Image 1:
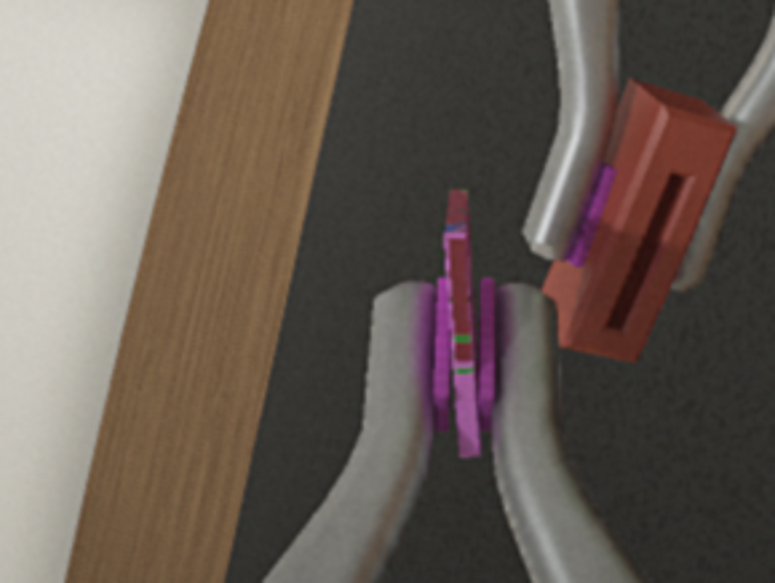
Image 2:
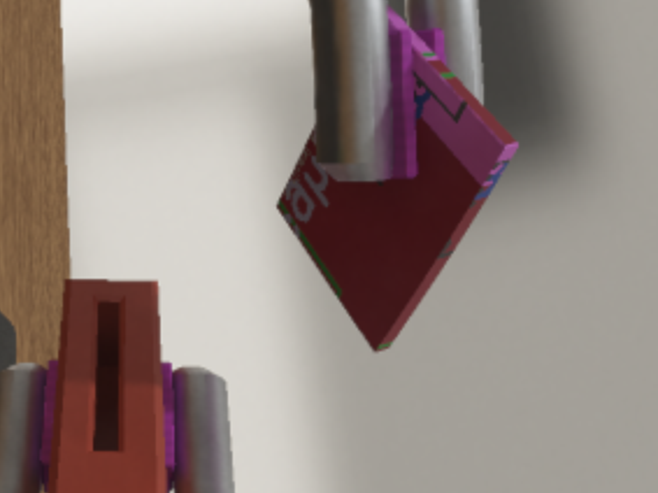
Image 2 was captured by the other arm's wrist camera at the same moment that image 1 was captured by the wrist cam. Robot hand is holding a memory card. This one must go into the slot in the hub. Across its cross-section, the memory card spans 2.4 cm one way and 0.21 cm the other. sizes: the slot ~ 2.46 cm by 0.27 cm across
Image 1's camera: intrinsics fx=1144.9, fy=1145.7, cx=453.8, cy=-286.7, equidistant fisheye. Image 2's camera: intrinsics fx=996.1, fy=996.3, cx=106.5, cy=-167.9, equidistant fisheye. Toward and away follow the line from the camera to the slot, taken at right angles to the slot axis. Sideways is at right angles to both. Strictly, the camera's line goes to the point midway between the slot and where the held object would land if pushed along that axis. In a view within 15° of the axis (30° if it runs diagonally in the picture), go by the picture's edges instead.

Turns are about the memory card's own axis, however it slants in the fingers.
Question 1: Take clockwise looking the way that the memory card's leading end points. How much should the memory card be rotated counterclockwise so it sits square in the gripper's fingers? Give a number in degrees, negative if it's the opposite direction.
-5
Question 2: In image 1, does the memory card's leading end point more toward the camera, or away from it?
Away
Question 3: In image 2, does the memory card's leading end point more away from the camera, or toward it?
Away
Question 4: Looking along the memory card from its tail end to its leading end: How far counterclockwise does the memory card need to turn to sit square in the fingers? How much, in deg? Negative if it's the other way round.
-5
